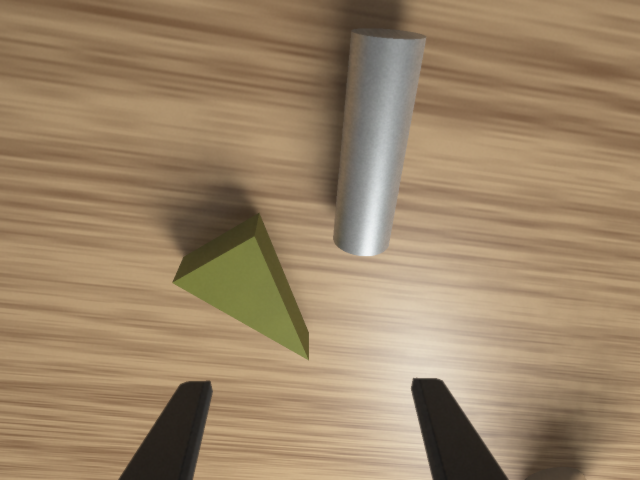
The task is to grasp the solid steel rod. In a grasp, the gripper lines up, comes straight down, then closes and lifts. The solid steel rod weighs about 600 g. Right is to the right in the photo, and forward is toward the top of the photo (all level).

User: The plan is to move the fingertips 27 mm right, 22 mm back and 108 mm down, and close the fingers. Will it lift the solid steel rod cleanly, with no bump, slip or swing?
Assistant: No.
